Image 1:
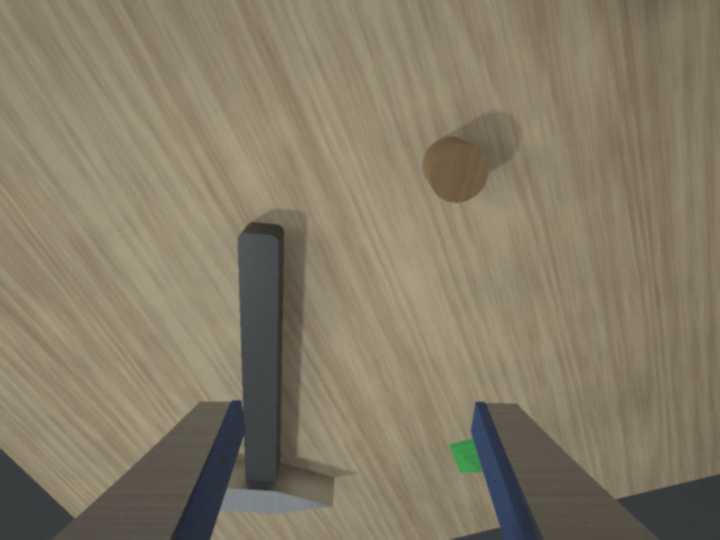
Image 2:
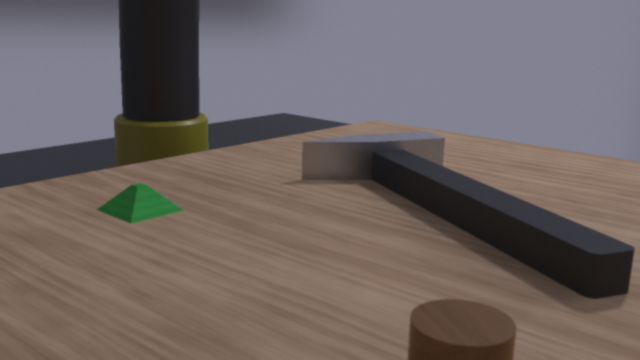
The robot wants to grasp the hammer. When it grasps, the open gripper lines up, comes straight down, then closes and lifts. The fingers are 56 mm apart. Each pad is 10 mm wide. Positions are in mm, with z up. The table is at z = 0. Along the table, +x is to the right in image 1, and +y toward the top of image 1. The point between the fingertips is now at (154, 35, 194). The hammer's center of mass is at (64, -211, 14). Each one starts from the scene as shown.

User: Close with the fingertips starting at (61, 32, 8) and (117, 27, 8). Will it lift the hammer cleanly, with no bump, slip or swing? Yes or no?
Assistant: No

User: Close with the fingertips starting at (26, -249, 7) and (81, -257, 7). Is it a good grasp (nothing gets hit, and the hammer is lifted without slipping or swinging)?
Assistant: No
